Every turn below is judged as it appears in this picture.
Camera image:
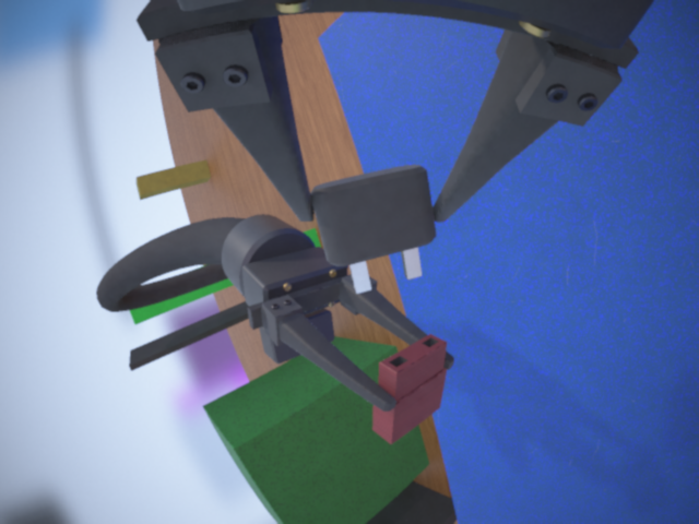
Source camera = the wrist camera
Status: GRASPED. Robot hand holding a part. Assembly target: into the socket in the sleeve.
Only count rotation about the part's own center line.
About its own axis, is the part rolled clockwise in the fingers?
no
